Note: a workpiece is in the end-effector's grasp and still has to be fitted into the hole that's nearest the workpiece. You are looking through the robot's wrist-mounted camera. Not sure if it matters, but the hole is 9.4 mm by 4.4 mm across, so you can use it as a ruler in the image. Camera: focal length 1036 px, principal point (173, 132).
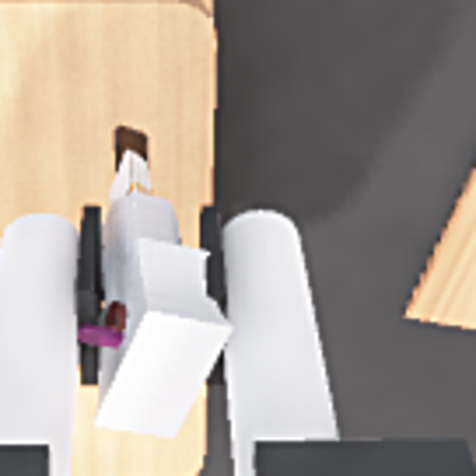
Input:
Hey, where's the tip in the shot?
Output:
(128, 173)
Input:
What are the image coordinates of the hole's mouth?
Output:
(131, 153)
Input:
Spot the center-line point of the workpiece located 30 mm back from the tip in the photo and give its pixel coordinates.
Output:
(151, 318)
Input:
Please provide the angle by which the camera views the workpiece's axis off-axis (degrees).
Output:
36 degrees
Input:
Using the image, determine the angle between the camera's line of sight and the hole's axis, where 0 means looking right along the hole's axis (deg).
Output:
34 degrees
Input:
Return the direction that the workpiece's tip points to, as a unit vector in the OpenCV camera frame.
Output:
[-0.13, -0.55, 0.83]
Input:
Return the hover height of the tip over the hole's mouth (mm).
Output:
7.4 mm
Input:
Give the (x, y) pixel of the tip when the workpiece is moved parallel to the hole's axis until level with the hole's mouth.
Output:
(129, 146)
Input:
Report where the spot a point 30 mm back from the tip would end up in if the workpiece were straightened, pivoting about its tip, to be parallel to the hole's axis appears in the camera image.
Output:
(125, 315)
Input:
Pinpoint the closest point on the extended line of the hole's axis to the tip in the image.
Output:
(131, 181)
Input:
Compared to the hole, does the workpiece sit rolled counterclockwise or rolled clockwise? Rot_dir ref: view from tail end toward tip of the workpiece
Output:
clockwise
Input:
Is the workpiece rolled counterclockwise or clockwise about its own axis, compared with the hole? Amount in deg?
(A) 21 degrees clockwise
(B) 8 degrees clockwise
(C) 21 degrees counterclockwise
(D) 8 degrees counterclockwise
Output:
A
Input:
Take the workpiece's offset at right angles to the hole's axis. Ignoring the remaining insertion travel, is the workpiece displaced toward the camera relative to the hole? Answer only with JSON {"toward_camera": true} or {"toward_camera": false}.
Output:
{"toward_camera": true}
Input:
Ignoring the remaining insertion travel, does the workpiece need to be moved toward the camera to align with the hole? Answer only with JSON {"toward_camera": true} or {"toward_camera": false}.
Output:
{"toward_camera": false}
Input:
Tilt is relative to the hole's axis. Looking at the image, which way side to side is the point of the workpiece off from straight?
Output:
Left
